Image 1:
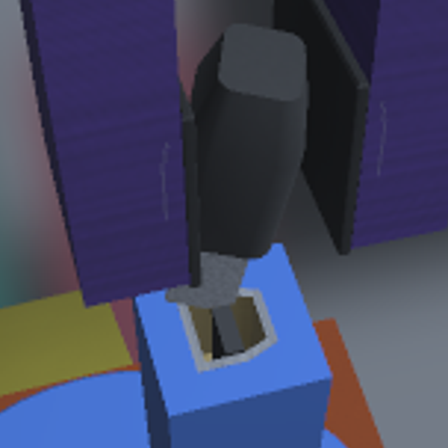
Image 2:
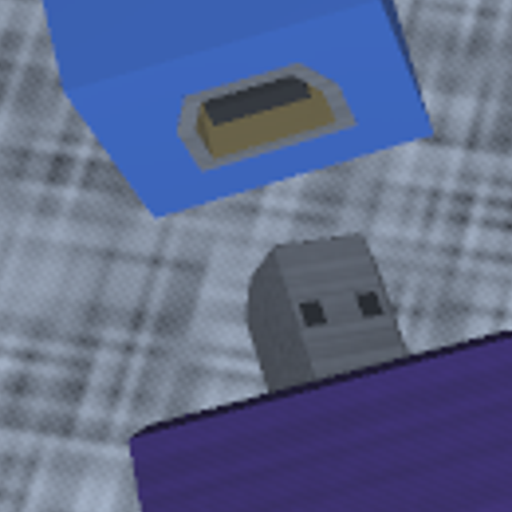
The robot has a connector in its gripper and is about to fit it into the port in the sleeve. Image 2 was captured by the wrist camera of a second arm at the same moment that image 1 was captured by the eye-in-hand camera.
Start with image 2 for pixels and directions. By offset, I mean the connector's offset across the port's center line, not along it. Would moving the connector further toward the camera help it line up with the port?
Yes
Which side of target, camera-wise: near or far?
Far.
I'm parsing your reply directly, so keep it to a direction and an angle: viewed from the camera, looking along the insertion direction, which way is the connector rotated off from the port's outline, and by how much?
clockwise 21°
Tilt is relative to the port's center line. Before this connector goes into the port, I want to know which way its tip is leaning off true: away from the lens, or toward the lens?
Away from the lens
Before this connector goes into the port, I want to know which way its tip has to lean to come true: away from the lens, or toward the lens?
Toward the lens
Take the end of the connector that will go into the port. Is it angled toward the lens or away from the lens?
Away from the lens
